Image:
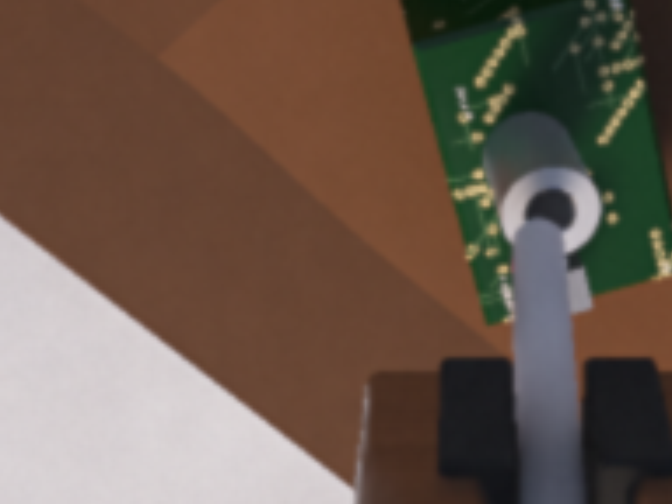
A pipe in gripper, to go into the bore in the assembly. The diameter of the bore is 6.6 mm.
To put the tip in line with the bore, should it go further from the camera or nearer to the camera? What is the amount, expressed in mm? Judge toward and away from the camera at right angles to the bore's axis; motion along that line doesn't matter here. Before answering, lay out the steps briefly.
Tip at [538, 242], bore at [550, 212]
Gap along the axis ≈ 5.0 mm
Pushed straight in, it lands at [531, 221]
Its miss has a component of 1.1 px further from the camera
Scale that way ≈ 7.06 px/mm
Offset = 1.1 / 7.06 = 0.2 mm
Answer: 0.2 mm nearer

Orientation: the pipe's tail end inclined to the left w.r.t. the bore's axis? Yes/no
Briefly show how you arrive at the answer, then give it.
Tip at [538, 242]
30 mm back along its center line: [546, 402]
If it were straight, that would be at [595, 399]
The difference has a component of 47.2 px to the left
At about 10.19 px/mm, that's 47.2 / 10.19 = 4.6 mm
Its tail end leans asin(4.6 / 30) = 9° that way, so its tip points to the right
Answer: Yes
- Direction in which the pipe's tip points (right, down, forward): [0.03, -0.30, 0.95]
